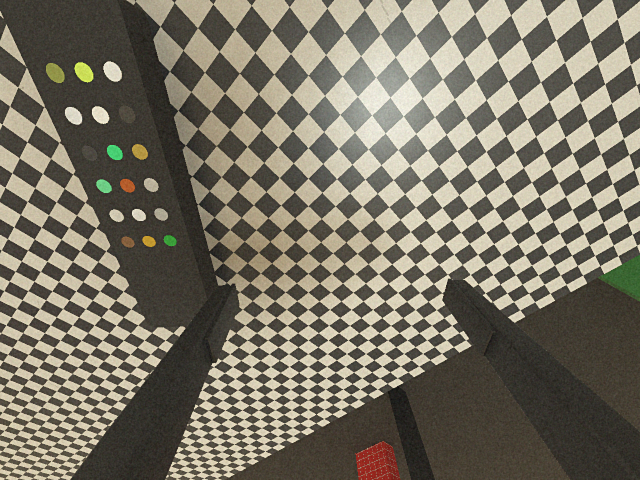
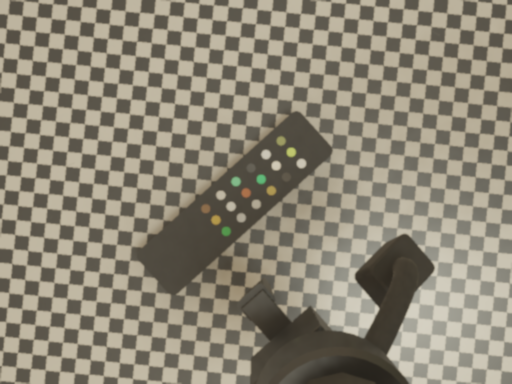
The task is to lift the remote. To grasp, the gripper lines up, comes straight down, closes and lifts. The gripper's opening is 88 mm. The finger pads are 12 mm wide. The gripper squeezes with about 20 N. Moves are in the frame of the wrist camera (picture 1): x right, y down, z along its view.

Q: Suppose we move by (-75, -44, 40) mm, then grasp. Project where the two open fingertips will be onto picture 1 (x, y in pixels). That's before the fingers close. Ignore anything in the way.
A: (133, 203) and (283, 201)

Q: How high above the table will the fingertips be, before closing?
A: 5 mm

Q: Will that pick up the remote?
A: No
